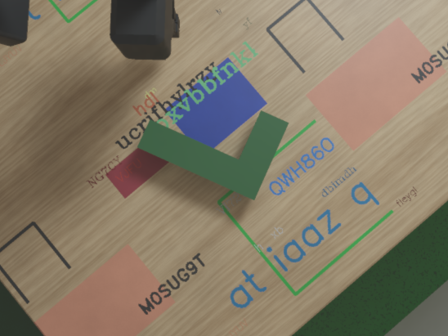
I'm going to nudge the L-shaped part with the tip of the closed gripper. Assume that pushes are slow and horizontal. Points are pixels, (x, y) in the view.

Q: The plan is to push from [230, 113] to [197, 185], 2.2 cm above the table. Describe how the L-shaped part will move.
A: It slides, and turns counterclockwise by about 25° (seen from above).
